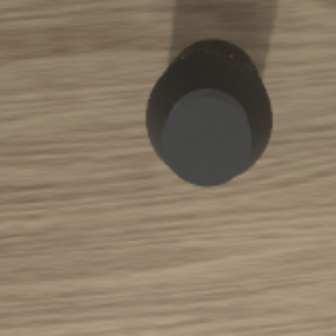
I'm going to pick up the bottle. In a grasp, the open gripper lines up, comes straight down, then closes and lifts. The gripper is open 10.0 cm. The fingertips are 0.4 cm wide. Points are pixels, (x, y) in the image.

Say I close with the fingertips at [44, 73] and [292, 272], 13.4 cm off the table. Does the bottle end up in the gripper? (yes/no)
no
